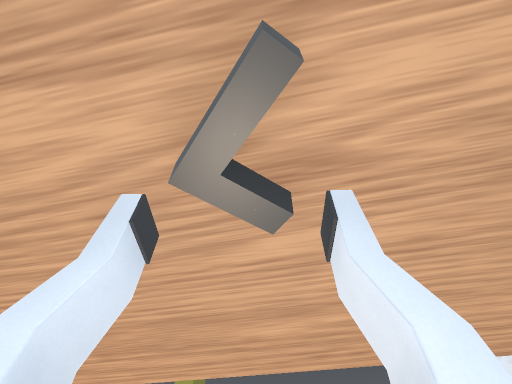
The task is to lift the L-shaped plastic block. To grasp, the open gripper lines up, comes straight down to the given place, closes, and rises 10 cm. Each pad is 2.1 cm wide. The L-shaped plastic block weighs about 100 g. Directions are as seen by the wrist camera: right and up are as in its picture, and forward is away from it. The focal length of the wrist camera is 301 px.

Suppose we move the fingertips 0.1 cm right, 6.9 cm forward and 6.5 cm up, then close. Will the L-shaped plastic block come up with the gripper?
Yes.
